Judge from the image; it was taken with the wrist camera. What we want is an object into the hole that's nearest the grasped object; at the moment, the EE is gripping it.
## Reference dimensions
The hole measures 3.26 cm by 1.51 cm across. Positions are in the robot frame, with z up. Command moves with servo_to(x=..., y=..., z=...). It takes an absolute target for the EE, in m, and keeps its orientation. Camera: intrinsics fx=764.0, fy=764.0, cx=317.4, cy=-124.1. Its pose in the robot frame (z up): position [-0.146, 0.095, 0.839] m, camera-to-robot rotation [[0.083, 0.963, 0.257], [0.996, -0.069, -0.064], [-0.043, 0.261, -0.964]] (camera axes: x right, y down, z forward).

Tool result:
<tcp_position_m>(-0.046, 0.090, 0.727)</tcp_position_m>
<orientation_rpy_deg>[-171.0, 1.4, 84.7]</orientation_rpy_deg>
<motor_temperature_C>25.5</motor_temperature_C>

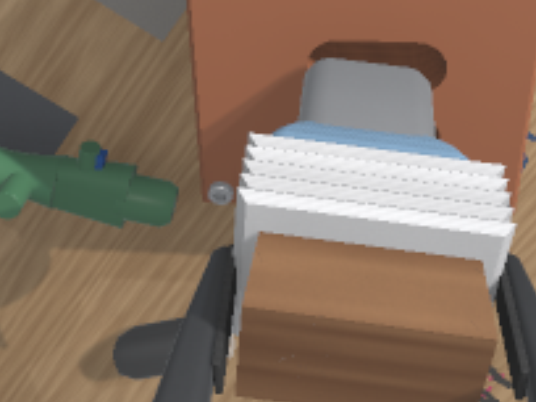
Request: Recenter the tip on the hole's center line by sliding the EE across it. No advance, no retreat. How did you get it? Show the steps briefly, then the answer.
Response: Now at (-0.046, 0.090, 0.727)
Move by (-0.002, 0.002, 0.000)
x: -0.046 - 0.002 = -0.048
y: 0.090 + 0.002 = 0.092
z: 0.727 + 0.000 = 0.727
Answer: servo_to(x=-0.048, y=0.092, z=0.727)
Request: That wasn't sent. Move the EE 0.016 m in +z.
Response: servo_to(x=-0.046, y=0.090, z=0.743)
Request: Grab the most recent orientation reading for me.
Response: [-171.0, 1.4, 84.7]
